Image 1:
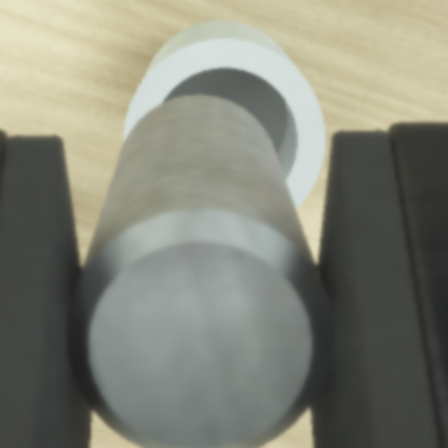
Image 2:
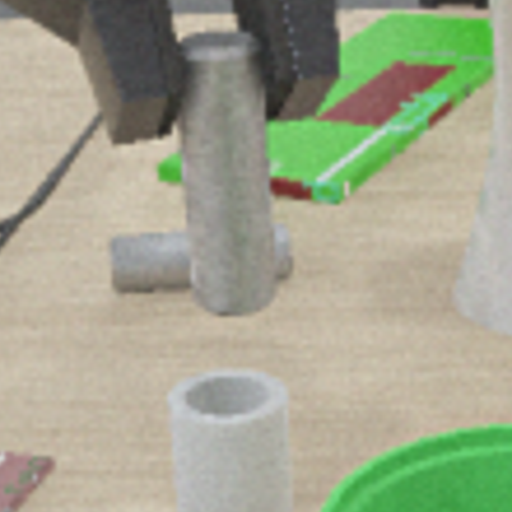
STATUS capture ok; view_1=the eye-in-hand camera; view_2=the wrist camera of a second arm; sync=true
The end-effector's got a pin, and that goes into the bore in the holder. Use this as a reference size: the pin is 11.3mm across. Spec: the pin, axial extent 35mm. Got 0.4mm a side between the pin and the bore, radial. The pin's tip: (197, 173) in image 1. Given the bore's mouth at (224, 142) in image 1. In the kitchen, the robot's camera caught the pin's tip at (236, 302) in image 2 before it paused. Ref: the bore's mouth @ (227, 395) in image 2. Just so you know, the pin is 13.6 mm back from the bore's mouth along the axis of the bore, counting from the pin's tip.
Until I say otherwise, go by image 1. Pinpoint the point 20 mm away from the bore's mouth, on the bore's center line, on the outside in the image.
(228, 191)
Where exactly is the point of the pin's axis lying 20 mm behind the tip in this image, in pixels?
(198, 250)
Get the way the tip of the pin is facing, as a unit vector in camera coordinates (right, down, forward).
[0.00, -0.33, 0.94]
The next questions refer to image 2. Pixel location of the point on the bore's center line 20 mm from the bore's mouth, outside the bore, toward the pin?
(218, 260)
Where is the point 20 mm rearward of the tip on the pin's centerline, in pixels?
(224, 158)
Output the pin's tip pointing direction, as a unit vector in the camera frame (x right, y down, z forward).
[0.05, 0.85, 0.52]
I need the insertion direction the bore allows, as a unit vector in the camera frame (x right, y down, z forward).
[0.04, 0.84, 0.54]
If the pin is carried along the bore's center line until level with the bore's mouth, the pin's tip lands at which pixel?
(241, 393)
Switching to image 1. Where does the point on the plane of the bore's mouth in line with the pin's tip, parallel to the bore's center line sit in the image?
(199, 142)
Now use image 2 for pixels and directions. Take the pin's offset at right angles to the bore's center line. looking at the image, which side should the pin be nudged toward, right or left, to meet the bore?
left
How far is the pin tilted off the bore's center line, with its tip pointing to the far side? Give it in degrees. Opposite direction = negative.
-1
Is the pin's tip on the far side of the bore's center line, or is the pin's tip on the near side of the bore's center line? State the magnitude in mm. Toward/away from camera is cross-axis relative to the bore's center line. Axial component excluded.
0.4 mm to the far side
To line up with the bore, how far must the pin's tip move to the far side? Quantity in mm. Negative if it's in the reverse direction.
-0.4
